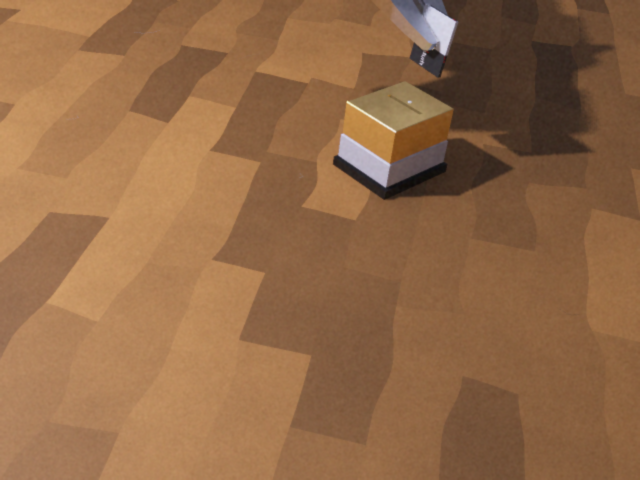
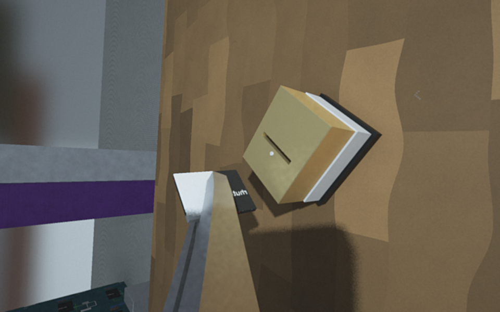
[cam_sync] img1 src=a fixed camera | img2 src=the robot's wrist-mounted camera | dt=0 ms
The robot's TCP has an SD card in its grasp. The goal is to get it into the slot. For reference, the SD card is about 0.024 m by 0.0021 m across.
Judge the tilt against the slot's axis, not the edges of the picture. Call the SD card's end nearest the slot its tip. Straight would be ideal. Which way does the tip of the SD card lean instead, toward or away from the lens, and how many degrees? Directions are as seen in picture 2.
Toward the lens, 6°

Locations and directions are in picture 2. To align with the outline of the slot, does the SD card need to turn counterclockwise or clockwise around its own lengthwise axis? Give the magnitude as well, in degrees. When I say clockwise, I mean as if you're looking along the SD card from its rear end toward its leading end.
counterclockwise, 5°

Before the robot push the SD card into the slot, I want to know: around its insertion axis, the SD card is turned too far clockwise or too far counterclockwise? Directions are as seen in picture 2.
Too far clockwise

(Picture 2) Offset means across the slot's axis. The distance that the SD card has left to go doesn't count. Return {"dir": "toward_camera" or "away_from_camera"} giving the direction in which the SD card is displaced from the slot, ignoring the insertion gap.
{"dir": "away_from_camera"}

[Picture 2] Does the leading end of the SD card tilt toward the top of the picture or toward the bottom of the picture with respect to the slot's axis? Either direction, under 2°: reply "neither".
up

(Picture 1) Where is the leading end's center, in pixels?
(424, 68)

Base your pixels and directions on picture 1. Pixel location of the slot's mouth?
(404, 104)

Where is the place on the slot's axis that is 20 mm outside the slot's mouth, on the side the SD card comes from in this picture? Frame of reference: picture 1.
(410, 70)

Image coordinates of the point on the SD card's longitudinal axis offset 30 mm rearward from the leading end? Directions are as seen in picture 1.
(440, 16)

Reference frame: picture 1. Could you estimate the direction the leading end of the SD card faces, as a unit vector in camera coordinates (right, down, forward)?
[-0.21, 0.80, 0.57]

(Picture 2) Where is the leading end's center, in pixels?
(245, 189)

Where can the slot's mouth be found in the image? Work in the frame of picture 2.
(275, 147)

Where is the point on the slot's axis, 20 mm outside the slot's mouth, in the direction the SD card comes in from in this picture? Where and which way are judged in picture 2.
(244, 144)

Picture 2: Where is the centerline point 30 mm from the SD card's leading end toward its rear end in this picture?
(184, 196)

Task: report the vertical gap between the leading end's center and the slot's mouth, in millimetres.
12.8 mm

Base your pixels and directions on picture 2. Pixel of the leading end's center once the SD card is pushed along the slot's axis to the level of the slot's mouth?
(264, 188)

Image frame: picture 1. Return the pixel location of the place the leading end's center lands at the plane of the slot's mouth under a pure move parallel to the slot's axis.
(420, 89)
